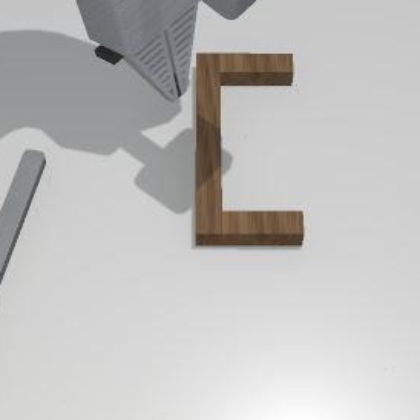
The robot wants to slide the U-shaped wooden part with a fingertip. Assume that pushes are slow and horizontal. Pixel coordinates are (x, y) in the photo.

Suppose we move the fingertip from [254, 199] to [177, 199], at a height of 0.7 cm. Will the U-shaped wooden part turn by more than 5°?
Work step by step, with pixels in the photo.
In the photo, it goes mostly left.
The center of mass is at [229, 144].
The push's line passes below the center of mass.
Pushing left, below the center of mass, turns it clockwise.
Answer: Yes
